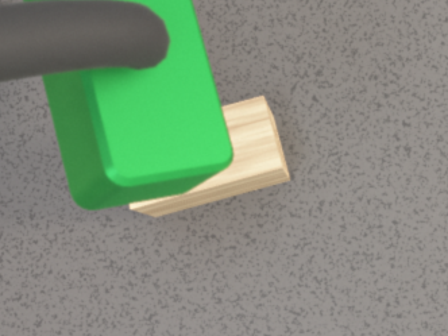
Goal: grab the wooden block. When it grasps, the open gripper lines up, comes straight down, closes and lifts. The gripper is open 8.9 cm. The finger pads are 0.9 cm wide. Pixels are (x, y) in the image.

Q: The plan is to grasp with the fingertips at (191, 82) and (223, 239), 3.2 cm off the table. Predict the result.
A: It's held firmly, and lifts cleanly.
